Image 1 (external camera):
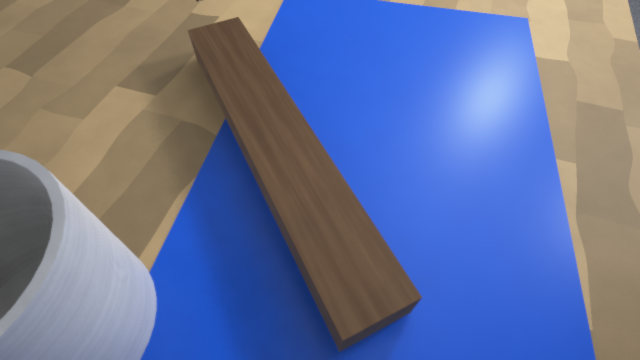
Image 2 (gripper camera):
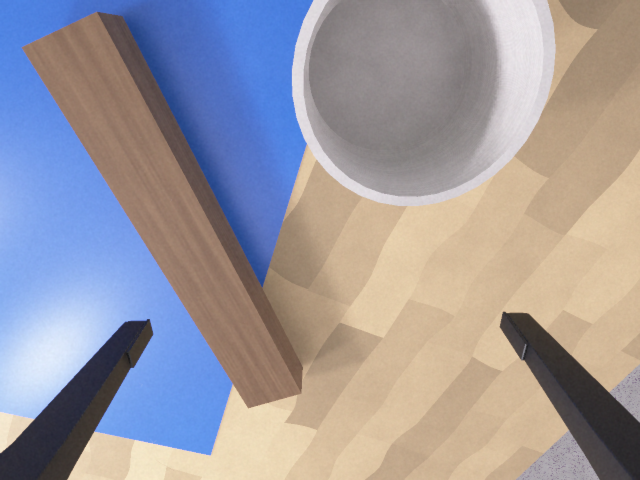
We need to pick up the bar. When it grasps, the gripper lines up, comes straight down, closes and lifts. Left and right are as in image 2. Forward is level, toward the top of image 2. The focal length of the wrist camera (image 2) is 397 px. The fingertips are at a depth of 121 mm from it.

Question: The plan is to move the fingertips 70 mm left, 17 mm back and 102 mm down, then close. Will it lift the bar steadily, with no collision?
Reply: Yes

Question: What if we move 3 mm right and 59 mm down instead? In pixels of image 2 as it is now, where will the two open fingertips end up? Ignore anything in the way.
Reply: [210, 242] and [452, 236]

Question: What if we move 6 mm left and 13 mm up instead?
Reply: [111, 356] and [497, 348]

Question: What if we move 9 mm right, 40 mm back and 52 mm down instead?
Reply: [230, 326] and [457, 321]

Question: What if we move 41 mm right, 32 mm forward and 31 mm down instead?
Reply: [288, 193] and [601, 186]

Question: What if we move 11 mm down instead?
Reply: [166, 305] and [487, 298]

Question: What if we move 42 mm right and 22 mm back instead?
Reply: [291, 379] and [616, 373]

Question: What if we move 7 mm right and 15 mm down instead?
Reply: [190, 298] and [504, 291]
